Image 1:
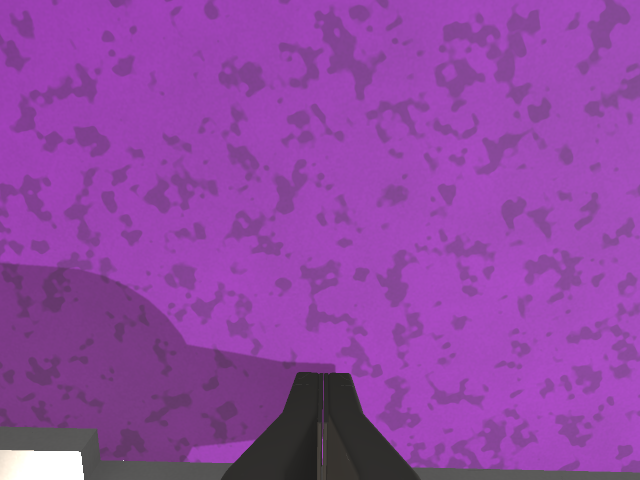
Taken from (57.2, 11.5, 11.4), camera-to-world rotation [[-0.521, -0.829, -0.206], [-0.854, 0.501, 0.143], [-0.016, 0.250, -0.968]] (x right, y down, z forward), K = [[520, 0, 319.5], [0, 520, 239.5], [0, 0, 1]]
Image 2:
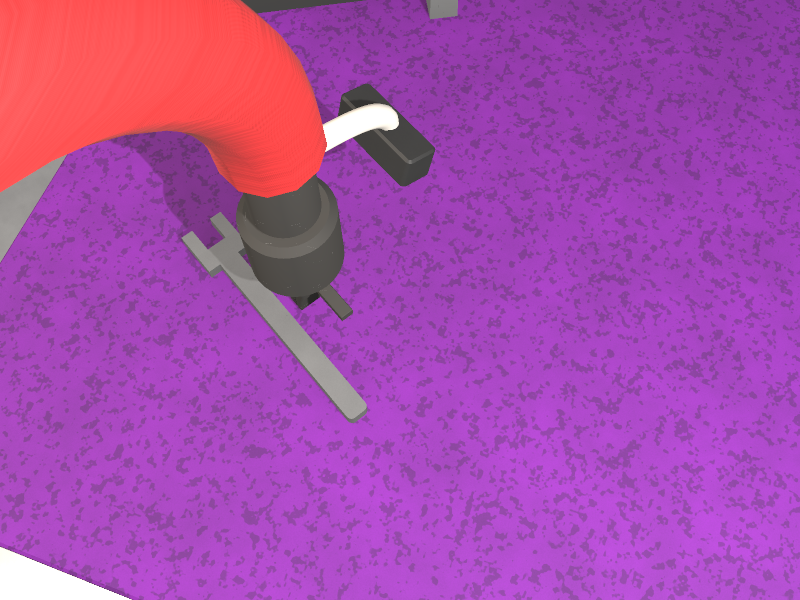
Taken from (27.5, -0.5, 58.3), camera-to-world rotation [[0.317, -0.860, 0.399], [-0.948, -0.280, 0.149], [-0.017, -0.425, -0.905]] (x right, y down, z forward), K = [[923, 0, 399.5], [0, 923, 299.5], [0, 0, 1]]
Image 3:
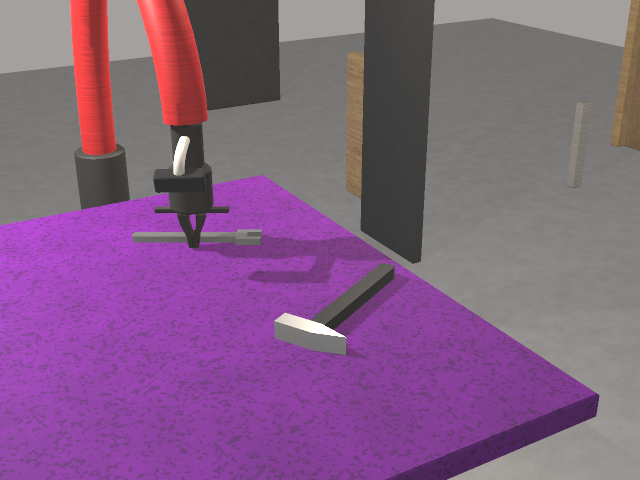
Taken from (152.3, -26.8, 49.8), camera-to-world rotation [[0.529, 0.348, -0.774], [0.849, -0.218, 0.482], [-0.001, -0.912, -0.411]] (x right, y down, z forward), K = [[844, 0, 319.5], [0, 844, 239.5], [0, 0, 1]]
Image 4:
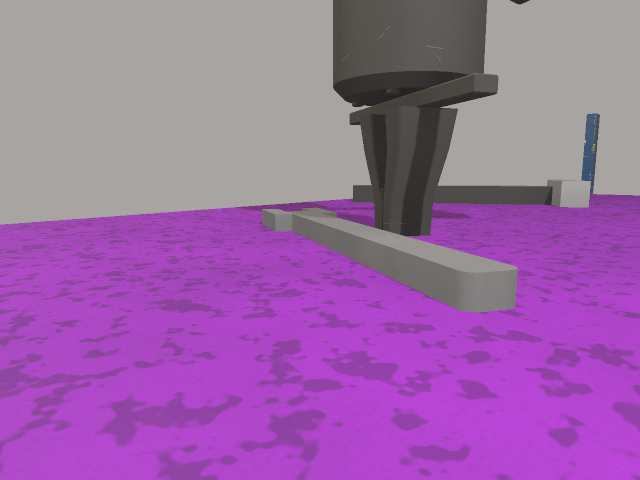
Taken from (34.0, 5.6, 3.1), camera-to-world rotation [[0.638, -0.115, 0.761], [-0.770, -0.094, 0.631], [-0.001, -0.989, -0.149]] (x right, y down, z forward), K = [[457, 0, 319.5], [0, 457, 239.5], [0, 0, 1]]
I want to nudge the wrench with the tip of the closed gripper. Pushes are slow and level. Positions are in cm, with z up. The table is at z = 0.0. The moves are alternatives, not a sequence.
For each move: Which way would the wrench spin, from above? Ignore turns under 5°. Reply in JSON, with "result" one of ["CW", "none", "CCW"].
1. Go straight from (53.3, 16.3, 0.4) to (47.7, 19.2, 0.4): {"result": "CCW"}
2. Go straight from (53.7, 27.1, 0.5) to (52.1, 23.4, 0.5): {"result": "none"}
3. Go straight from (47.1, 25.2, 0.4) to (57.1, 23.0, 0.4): {"result": "CW"}
